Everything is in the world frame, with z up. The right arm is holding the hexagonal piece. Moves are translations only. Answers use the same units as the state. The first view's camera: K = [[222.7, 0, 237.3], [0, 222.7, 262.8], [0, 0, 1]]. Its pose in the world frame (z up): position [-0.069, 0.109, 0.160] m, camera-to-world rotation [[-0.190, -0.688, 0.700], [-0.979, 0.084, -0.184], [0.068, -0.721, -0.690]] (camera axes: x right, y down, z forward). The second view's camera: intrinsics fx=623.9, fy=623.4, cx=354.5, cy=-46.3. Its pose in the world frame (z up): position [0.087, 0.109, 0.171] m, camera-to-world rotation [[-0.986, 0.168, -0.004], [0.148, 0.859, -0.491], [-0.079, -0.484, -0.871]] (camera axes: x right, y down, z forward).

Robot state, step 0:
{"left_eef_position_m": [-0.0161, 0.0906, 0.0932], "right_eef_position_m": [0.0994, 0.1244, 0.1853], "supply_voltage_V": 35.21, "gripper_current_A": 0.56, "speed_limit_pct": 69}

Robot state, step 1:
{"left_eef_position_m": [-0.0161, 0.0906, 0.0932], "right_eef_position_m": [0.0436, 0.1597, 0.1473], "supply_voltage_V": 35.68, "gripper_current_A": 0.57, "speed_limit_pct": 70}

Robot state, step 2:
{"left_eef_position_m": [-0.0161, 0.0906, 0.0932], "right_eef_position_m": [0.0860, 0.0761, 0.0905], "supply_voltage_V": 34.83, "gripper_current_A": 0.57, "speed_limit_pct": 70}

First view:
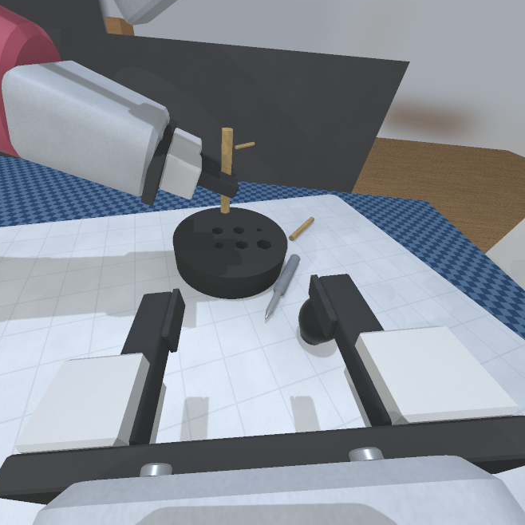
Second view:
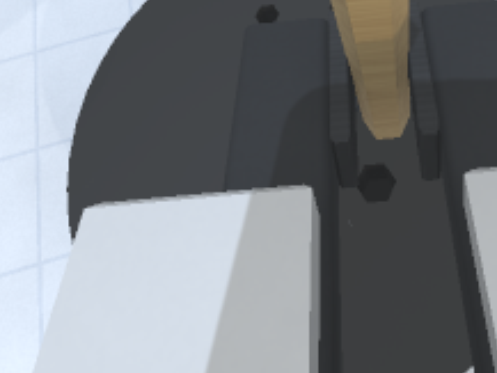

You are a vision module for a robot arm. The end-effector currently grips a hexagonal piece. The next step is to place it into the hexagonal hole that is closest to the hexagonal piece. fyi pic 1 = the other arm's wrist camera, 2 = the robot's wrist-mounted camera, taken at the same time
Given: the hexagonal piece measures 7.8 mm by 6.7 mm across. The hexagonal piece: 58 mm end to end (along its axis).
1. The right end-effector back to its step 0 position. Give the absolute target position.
[0.0994, 0.1244, 0.1853]
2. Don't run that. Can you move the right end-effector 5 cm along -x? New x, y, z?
[0.0360, 0.0761, 0.0905]
